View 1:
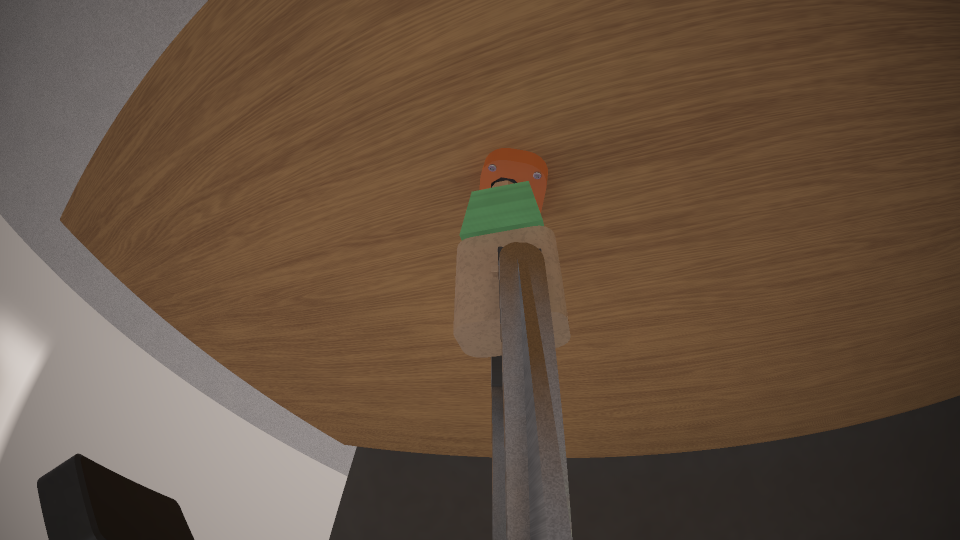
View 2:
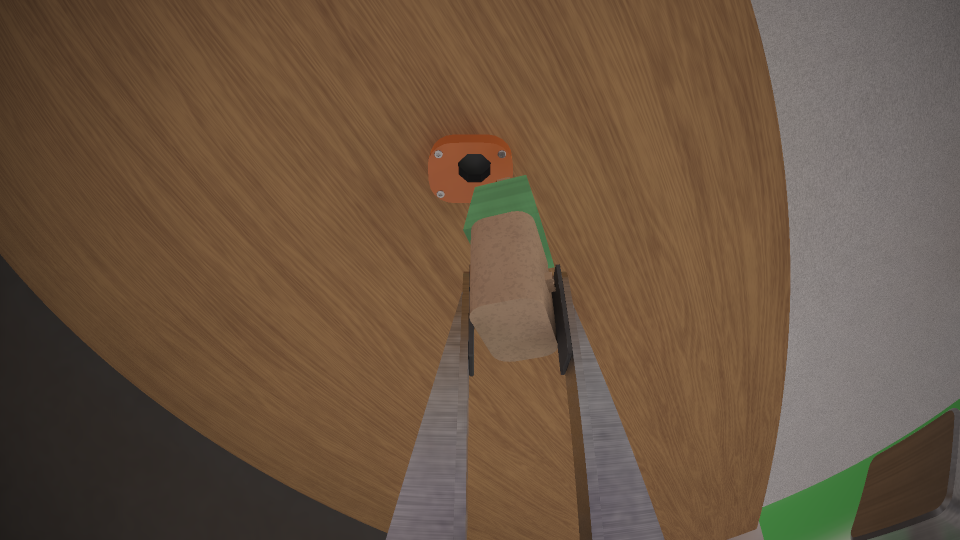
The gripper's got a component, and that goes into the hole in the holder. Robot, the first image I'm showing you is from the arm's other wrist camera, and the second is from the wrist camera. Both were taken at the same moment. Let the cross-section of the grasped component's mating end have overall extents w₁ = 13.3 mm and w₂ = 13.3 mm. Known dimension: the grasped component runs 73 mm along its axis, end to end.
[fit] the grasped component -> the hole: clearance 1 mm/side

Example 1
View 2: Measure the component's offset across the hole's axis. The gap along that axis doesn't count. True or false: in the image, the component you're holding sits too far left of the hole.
False
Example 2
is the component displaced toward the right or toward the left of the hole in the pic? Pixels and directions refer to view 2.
toward the right
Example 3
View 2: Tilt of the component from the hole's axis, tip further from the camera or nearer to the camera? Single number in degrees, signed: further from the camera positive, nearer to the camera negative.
-10
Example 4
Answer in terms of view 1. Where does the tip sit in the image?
(504, 192)
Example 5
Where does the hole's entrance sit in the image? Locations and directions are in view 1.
(506, 190)
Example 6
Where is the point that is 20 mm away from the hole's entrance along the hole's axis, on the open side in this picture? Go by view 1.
(500, 217)
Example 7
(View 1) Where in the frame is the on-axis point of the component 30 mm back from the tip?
(507, 241)
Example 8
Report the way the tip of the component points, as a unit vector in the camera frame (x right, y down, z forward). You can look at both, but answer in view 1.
[0.00, -0.77, 0.64]
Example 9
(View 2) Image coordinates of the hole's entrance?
(474, 168)
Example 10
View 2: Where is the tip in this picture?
(507, 189)
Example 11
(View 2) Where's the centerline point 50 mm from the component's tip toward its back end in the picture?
(513, 278)
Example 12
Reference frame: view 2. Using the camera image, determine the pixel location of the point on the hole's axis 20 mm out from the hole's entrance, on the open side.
(473, 188)
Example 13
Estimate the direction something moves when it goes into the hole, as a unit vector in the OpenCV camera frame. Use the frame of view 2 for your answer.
[0.01, -0.64, 0.77]
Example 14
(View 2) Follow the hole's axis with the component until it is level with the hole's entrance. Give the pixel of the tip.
(505, 169)
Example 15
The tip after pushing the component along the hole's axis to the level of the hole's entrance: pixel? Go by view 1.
(510, 167)
